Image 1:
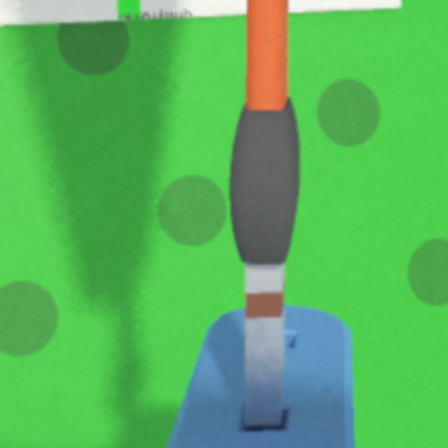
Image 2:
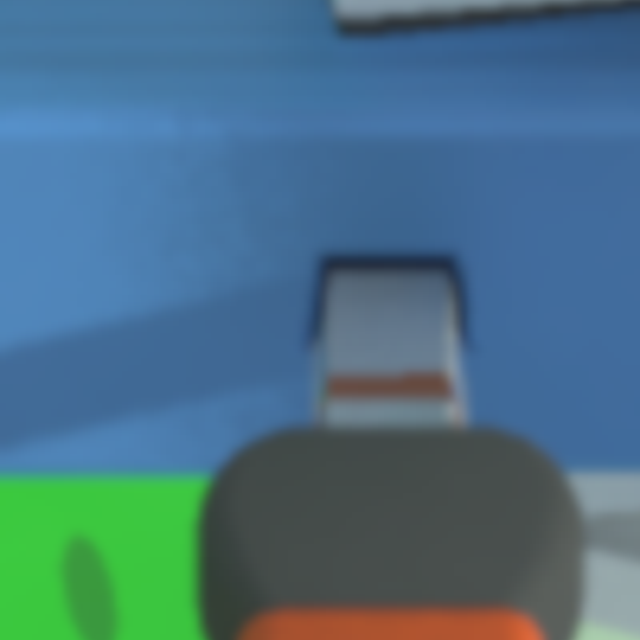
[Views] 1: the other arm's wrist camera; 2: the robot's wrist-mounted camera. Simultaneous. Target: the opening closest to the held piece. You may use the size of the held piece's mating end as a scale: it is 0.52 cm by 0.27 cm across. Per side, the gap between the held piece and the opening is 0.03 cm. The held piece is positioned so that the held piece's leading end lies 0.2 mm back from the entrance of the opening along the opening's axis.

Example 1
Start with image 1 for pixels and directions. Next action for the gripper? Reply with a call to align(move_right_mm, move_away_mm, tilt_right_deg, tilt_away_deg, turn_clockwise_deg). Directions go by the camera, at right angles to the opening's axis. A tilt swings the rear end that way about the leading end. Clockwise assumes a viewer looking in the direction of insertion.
align(0.0, 0.0, 0, 0, 0)
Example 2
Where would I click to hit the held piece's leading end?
(264, 414)
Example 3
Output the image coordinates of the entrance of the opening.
(264, 416)
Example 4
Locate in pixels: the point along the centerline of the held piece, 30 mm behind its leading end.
(268, 35)
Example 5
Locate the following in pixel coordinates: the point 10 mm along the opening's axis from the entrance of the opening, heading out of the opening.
(265, 293)
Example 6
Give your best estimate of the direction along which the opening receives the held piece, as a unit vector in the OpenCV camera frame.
[-0.01, 0.99, 0.13]
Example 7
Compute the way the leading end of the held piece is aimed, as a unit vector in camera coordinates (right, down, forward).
[-0.01, 0.99, 0.13]
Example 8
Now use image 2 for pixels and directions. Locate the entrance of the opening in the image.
(389, 302)
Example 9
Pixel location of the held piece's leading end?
(389, 304)
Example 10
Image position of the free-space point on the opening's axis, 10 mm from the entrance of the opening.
(389, 427)
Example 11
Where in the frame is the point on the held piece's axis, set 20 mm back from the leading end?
(389, 574)
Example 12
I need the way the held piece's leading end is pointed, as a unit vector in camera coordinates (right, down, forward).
[-0.01, -0.23, 0.97]
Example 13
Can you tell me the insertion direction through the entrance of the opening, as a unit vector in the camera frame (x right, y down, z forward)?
[-0.01, -0.23, 0.97]
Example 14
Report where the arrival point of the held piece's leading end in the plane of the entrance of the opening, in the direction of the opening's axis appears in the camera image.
(389, 302)
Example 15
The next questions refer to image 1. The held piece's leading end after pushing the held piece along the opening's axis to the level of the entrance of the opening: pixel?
(264, 416)
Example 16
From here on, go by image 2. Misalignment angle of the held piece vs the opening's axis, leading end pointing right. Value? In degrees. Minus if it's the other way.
0
